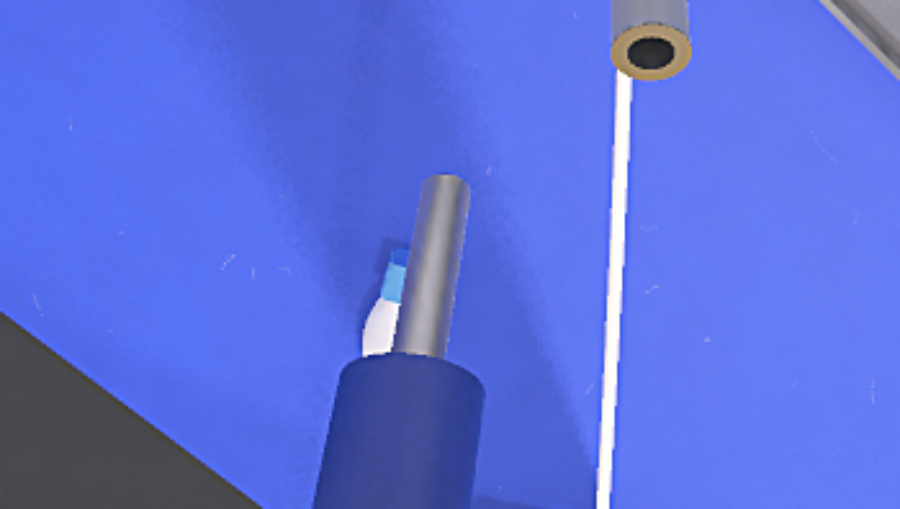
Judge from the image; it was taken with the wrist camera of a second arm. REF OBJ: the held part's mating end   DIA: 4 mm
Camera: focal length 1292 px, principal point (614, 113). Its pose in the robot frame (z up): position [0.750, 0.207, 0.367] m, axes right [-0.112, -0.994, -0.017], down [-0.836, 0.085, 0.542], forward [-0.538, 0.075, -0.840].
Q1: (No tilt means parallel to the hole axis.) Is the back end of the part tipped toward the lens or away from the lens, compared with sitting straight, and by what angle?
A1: Away from the lens, 3°
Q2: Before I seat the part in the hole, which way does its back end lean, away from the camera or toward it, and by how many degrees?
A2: Away from the camera, by 3 degrees.
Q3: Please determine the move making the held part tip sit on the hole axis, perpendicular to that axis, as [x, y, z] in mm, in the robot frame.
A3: [-2.1, -16.7, -0.6]
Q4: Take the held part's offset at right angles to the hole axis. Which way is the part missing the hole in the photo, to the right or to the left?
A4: It's missing it to the left.
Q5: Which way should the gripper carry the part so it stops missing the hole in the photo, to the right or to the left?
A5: It should carry it to the right.
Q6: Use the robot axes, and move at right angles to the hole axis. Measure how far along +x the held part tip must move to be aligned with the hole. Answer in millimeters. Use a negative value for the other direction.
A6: -2.1
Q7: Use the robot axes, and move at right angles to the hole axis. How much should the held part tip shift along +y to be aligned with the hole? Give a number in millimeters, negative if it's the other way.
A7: -16.7
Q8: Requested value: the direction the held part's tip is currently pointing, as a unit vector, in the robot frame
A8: [0.31, -0.08, -0.95]
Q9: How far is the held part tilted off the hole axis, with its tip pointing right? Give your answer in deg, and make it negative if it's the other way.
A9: 4
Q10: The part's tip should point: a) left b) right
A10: a
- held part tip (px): (447, 182)
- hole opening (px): (651, 53)
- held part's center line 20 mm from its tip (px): (408, 413)
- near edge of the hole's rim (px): (652, 36)
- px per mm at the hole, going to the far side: 7.9
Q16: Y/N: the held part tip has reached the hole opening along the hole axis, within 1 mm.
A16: no
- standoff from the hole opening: 14.3 mm
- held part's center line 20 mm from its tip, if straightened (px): (427, 408)
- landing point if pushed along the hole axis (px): (458, 53)
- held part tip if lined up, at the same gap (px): (657, 182)
